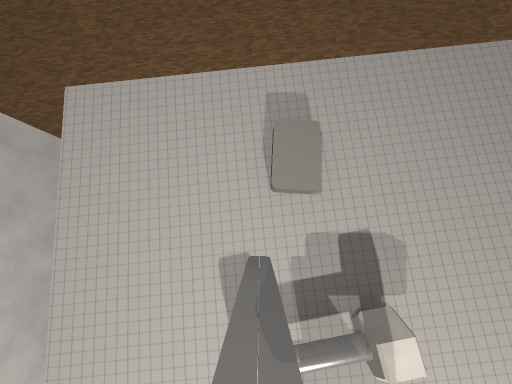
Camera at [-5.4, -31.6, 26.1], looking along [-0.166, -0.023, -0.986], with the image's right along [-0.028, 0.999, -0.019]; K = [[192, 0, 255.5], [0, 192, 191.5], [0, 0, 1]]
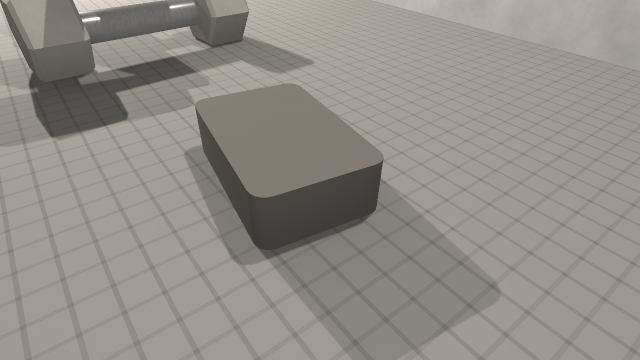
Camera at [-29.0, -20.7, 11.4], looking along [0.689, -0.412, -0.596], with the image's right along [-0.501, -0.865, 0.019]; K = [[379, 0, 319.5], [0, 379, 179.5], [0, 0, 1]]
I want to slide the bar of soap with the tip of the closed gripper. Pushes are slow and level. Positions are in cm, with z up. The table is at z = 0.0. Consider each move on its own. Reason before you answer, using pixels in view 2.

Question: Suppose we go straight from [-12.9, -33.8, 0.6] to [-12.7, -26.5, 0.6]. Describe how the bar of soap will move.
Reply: Center of mass: [280, 151]
Path: [370, 122] to [256, 151]
Looking along the push, its line passes 1.7 cm right of the center of mass.
Pushing on the right turns it counterclockwise.
Answer: It slides, and turns counterclockwise by about 40° (seen from above).

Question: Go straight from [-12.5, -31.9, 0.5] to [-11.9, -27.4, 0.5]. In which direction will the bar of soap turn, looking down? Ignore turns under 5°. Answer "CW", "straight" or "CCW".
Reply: Center of mass: [280, 151]
Path: [340, 127] to [265, 142]
Looking along the push, its line passes 2.6 cm right of the center of mass.
Pushing on the right turns it counterclockwise.
Answer: CCW

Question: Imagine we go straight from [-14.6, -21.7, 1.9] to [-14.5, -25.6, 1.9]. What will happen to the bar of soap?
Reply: Center of mass: [280, 151]
Path: [165, 174] to [251, 150]
The line of the push goes through the center of mass.
That leaves almost no lever to turn it.
Answer: It slides along with almost no turn.

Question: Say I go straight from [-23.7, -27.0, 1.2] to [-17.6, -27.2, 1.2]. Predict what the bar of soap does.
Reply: Center of mass: [280, 151]
Path: [399, 291] to [313, 189]
Looking along the push, its line passes 0.1 cm right of the center of mass.
That leaves almost no lever to turn it.
Answer: It slides along with almost no turn.

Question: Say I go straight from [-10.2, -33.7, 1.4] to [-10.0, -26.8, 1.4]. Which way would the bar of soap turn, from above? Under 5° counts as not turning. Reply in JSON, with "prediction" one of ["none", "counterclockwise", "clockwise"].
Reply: Center of mass: [280, 151]
Path: [345, 93] to [242, 115]
Looking along the push, its line passes 4.4 cm right of the center of mass.
Pushing on the right turns it counterclockwise.
Answer: {"prediction": "counterclockwise"}
